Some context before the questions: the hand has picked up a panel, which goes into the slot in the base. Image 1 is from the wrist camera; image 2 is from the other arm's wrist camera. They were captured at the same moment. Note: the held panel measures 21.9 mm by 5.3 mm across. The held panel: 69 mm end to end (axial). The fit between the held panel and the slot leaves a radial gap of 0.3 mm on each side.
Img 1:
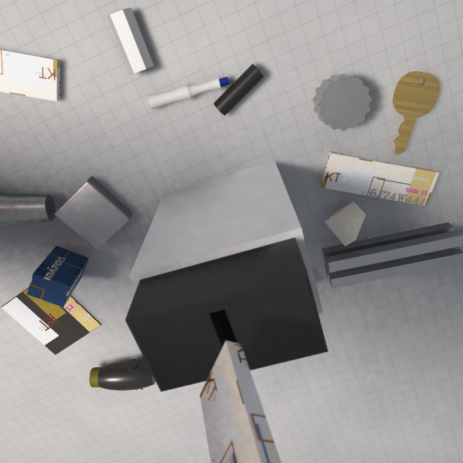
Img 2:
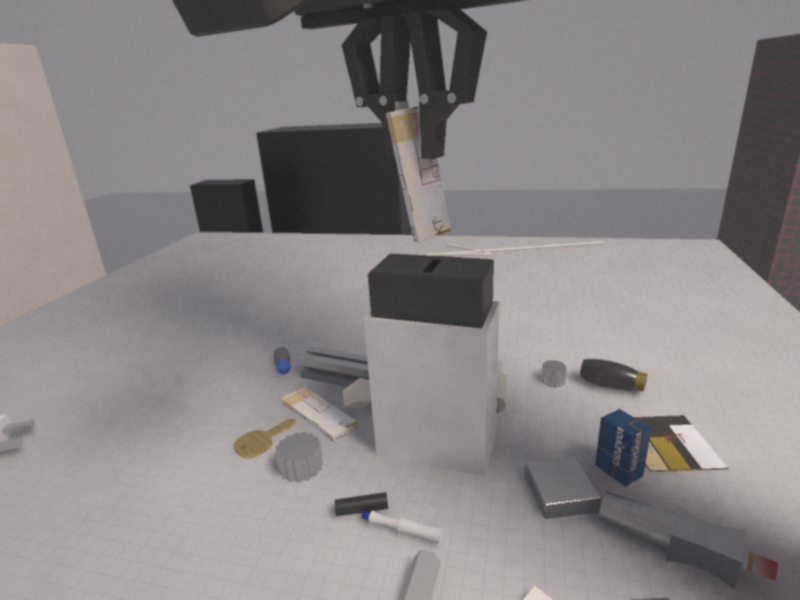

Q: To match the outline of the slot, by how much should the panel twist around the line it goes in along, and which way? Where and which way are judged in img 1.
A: Anticlockwise, 41°.
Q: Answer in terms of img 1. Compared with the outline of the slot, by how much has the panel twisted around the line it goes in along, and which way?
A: Clockwise, 41°.
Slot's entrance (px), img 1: [226, 336]
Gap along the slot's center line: 18.0 mm
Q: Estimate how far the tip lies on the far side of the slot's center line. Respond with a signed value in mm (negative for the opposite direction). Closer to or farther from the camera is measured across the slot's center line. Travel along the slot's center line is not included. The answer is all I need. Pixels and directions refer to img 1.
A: -1.2
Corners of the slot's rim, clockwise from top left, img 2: [432, 259], [441, 259], [431, 272], [421, 272]
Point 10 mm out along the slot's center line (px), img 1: [226, 355]
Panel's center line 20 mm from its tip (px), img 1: [231, 418]
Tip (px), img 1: [219, 369]
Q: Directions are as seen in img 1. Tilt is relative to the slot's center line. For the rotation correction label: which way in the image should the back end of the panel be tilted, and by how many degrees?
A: Left, 10°
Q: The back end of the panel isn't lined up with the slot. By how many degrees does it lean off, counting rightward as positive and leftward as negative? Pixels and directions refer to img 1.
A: +10°
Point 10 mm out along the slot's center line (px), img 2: [431, 249]
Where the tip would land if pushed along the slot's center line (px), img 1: [220, 333]
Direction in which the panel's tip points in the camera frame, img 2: [0.22, 0.92, 0.31]
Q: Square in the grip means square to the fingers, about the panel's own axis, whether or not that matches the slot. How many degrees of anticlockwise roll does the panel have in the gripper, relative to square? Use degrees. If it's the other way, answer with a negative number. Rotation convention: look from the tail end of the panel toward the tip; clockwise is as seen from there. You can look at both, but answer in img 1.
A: -27
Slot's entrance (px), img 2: [432, 265]
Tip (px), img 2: [432, 236]
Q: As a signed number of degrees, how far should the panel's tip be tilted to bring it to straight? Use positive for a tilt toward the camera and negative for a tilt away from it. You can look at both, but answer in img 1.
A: +2°
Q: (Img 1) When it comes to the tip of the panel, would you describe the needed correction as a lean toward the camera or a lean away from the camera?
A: Toward
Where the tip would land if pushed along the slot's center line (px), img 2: [433, 266]
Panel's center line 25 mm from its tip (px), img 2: [423, 192]
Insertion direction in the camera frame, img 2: [0.05, 0.92, 0.40]
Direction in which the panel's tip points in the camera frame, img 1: [-0.19, -0.38, 0.91]
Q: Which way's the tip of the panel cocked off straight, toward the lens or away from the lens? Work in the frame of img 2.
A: Toward
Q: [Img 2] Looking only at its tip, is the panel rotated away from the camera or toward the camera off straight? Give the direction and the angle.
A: Toward the camera, 4°
